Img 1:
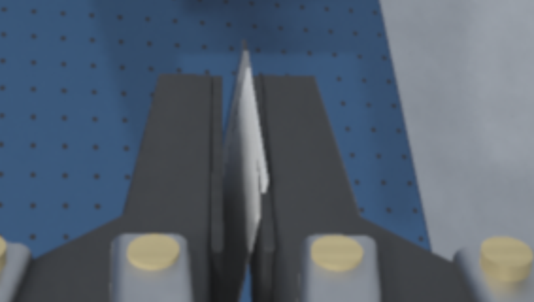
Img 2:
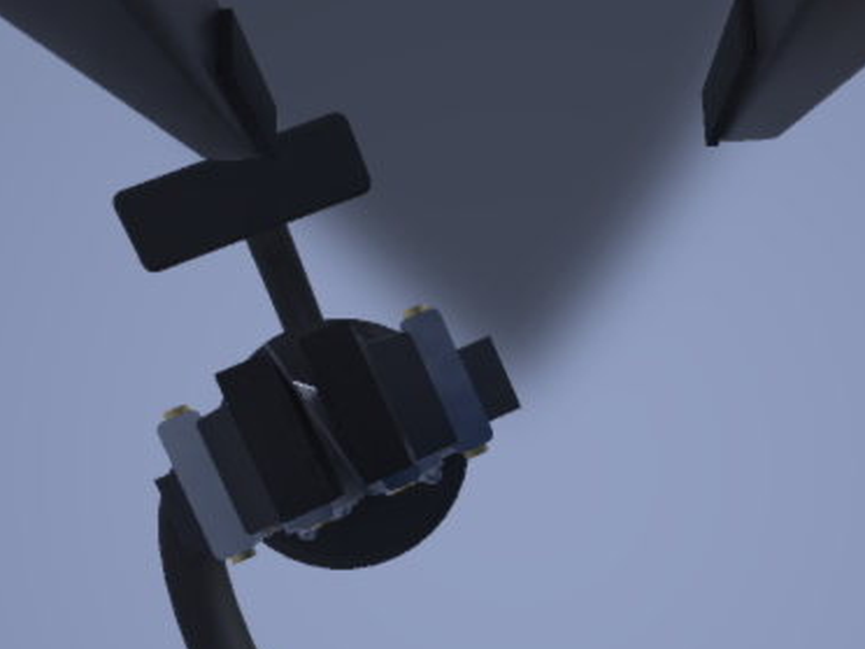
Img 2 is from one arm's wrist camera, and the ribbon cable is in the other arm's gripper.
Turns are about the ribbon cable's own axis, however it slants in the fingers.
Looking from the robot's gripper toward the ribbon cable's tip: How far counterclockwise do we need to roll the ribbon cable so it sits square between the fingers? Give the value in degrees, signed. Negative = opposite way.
10
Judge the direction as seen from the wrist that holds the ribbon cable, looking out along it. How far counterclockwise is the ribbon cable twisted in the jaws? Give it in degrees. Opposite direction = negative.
-10
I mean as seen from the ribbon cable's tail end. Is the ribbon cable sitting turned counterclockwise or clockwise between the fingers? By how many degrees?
Clockwise, 10°
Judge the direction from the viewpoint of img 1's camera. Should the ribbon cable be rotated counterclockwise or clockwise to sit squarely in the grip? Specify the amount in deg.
Counterclockwise, 10°
